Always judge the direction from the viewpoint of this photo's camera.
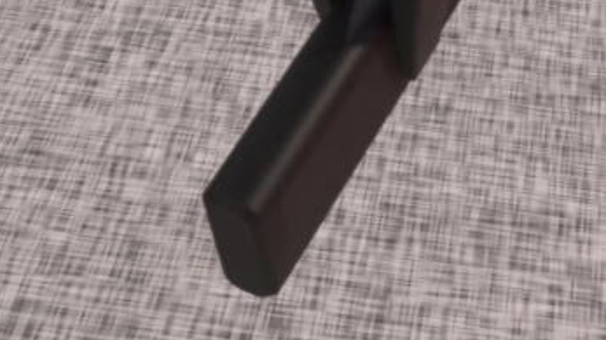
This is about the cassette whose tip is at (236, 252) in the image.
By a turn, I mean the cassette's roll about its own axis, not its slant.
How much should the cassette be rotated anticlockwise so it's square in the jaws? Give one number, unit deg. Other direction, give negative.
-0.7
